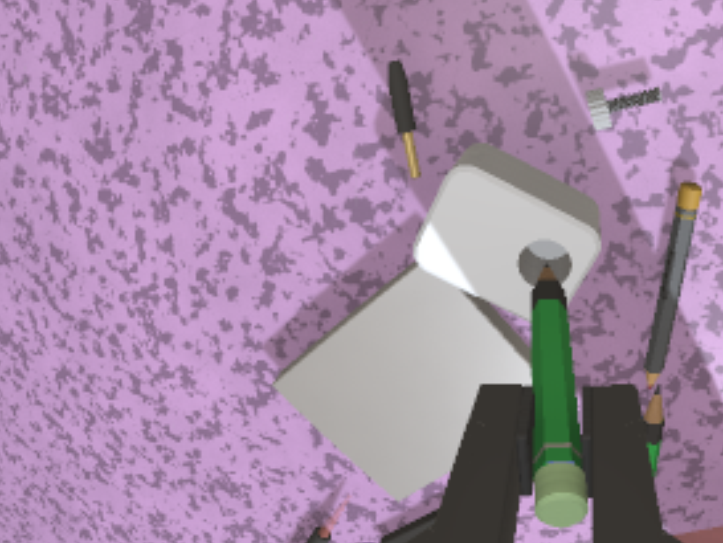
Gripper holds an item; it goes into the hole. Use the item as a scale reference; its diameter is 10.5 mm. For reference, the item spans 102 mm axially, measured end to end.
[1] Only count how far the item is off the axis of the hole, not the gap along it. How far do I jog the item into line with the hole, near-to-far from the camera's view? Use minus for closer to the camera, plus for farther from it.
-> +3.7 mm

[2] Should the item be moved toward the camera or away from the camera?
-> away from the camera

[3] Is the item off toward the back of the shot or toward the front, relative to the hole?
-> Toward the front

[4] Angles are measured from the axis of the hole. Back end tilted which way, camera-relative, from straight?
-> Away from the camera.

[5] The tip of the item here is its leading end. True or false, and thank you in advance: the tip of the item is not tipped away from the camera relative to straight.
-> True

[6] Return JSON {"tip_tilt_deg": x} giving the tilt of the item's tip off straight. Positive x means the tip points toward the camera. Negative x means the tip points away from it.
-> {"tip_tilt_deg": 4}

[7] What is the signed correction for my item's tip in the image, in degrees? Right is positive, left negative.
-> 5°
